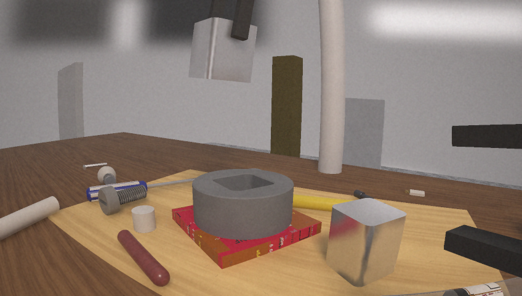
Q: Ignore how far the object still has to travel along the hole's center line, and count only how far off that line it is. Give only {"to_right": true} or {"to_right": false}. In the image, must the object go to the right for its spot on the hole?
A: {"to_right": true}
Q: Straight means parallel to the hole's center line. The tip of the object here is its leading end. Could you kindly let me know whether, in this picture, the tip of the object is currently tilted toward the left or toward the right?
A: The tip is tilted toward the left.
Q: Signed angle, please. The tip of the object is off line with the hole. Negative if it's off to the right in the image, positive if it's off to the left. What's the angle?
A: 5°
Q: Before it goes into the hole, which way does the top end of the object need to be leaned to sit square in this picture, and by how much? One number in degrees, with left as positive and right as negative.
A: 5°
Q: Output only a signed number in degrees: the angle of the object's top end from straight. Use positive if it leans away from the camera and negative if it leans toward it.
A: -4
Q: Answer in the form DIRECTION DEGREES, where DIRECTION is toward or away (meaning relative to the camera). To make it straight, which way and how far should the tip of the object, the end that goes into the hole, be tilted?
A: toward 4
